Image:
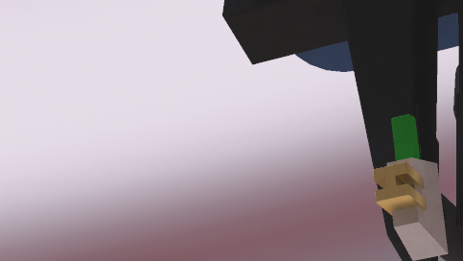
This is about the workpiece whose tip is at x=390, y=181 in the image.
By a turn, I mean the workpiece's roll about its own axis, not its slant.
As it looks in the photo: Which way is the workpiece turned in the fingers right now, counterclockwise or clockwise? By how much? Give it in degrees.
0°

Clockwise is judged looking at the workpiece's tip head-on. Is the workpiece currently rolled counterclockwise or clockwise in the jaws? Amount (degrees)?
0°
